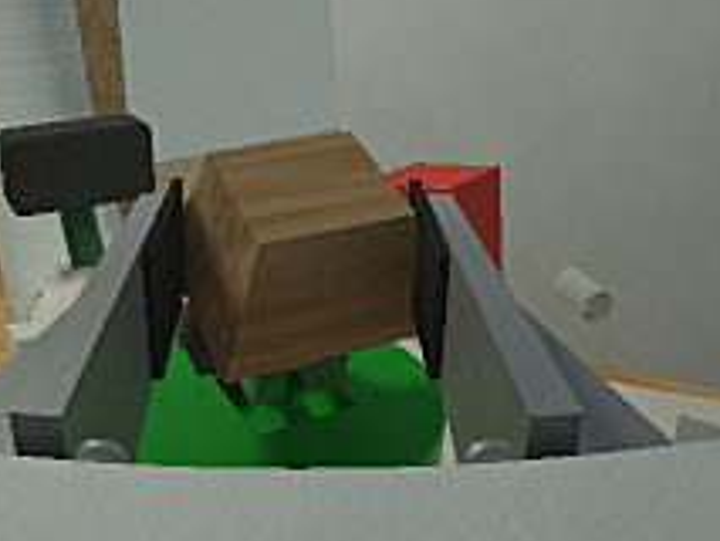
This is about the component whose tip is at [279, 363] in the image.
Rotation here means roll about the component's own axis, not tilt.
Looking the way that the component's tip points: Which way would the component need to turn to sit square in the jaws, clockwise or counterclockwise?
Clockwise
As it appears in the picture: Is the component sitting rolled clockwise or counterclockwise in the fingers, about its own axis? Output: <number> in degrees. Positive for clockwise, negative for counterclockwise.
-23.2
